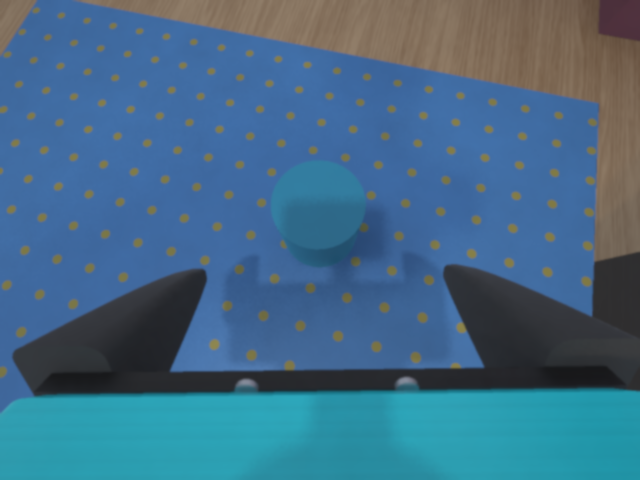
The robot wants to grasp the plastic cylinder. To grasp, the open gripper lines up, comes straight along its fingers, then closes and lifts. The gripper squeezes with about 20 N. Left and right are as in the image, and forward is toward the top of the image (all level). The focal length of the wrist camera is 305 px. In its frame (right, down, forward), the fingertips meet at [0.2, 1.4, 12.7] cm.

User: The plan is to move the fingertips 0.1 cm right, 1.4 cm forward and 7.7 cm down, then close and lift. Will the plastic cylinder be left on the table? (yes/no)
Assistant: yes
